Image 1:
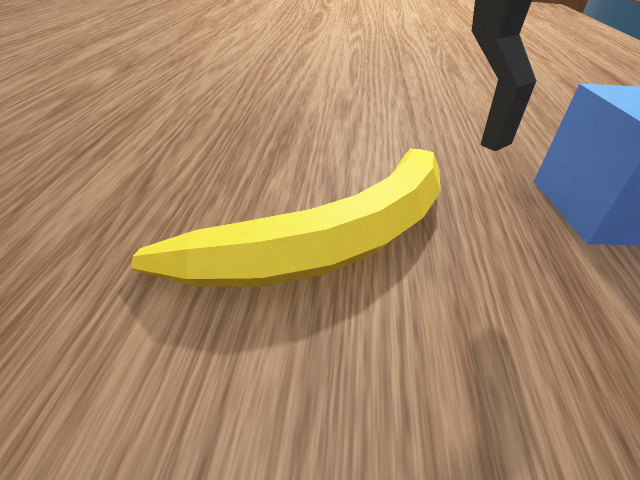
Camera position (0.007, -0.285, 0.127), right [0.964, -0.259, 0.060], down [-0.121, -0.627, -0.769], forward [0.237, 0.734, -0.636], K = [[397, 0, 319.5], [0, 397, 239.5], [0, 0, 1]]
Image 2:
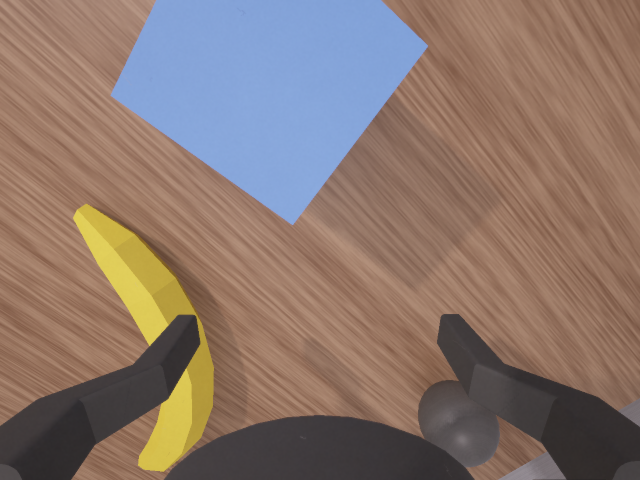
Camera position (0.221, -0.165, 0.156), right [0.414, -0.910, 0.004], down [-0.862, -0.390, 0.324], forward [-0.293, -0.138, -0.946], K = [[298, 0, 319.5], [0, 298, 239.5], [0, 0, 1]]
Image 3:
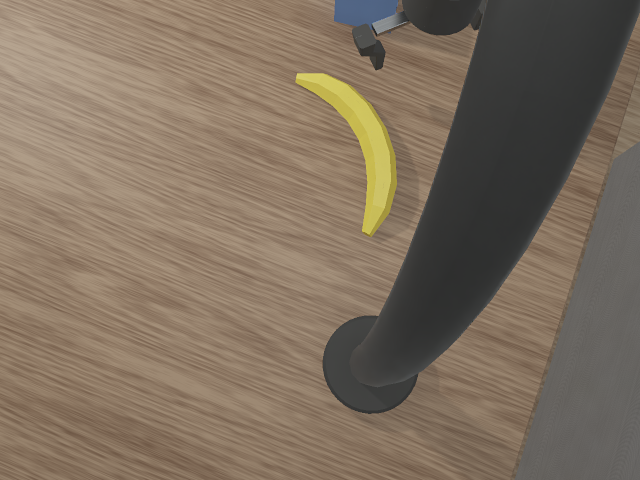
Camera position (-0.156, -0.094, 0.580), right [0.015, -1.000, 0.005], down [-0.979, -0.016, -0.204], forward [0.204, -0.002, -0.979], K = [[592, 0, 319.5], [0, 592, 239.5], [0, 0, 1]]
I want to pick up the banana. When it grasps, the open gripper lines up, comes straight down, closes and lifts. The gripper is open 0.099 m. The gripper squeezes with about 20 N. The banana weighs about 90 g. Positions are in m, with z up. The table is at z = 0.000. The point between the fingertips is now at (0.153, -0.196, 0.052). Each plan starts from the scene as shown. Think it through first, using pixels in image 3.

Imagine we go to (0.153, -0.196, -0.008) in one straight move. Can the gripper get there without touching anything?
Path of the gripper's tip: (425, 42) to (415, 72)
Height above the table: 0.052 m to -0.008 m
After 0.052 m, a finger hits the table at (461, 43).
Answer: No

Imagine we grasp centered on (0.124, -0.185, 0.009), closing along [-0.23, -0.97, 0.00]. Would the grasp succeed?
Open fingertips: (361, 78) and (454, 100)
Their height above the table: 0.009 m
Way in: clear.
Between the pads: nothing. They close 0.011 m to the side of it.
Answer: No

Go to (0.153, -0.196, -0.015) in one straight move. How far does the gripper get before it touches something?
Path of the gripper's tip: (425, 42) to (414, 75)
Height above the table: 0.052 m to -0.015 m
After 0.052 m, a finger hits the table at (461, 43).
Answer: About 0.052 m

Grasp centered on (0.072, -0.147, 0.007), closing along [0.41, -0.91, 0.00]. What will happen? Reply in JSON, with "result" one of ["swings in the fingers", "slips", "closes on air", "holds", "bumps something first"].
Open fingertips: (327, 155) and (415, 118)
Their height above the table: 0.007 m
Way in: clear.
The fingers overlap it by 0.019 m from their tips.
Width at the pads: 0.031 m
Once gripped, the pads press on it head-on.
Weight: about 90 g
Center of mass: (362, 138), 0.011 m horizontally from the middle of where it's gripped
The pads can hold that.
Answer: {"result": "holds"}

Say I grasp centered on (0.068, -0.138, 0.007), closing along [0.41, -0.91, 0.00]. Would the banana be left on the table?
Open fingertips: (318, 158) and (406, 122)
Their height above the table: 0.007 m
Way in: clear.
The fingers overlap it by 0.020 m from their tips.
Width at the pads: 0.031 m
Once gripped, the pads press on it head-on.
Weight: about 90 g
Center of mass: (362, 138), 0.011 m horizontally from the middle of where it's gripped
The pads can hold that.
Answer: No.
